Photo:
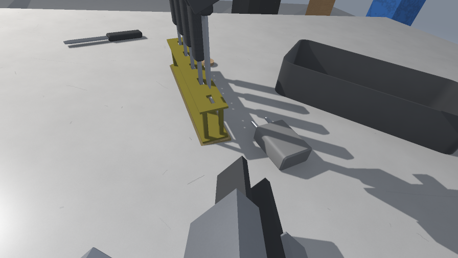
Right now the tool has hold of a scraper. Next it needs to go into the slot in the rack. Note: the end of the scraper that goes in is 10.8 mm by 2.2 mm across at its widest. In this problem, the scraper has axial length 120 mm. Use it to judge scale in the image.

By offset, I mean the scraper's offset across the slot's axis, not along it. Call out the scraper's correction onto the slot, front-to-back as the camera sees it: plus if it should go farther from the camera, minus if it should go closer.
-4.0 mm
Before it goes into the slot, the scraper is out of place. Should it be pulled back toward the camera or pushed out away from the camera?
Pulled back
